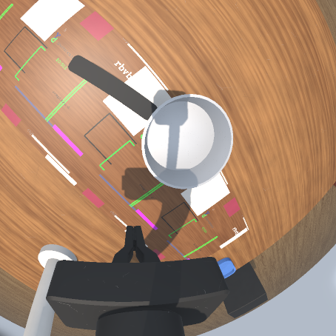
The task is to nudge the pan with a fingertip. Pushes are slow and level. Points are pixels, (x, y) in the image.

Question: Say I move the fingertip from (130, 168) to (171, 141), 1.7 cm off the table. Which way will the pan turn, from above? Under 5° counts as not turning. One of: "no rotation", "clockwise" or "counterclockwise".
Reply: no rotation
